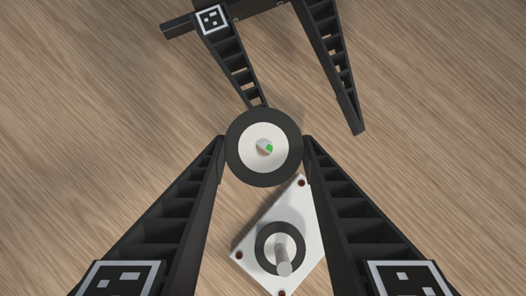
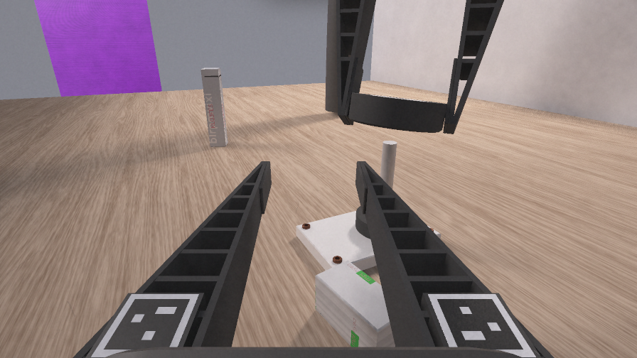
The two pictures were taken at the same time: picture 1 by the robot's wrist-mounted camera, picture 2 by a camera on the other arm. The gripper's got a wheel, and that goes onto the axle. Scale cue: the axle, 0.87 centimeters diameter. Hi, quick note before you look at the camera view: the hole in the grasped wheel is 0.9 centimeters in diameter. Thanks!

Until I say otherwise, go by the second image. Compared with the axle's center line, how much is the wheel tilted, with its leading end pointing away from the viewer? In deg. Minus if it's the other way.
-8

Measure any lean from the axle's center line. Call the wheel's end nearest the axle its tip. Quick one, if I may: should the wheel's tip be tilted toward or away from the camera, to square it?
Away

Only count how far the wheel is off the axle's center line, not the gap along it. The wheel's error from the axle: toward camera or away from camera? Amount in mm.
Toward camera, 68.1 mm.

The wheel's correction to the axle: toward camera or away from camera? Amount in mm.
Away from camera, 68.1 mm.

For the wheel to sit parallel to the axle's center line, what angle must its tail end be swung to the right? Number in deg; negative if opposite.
-5

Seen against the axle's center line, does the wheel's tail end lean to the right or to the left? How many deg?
Right, 5 deg
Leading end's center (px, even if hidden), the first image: (264, 146)
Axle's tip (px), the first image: (284, 269)
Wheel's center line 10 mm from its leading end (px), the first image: (263, 147)
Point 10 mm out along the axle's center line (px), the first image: (285, 274)
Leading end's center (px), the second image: (393, 124)
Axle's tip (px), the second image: (389, 142)
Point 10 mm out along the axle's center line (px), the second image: (391, 126)
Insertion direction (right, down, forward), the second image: [0.00, 0.93, 0.37]
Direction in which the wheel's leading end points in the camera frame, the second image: [-0.11, 0.96, 0.27]
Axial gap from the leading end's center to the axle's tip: 26.9 mm
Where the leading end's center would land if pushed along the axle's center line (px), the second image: (388, 184)
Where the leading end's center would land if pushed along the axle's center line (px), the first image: (264, 151)

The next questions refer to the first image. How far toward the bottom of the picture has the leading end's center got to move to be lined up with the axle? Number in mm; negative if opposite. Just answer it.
+67.1

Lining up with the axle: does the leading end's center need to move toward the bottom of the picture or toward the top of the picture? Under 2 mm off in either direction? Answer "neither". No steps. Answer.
Down

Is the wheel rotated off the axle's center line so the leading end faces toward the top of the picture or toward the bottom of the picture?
Up
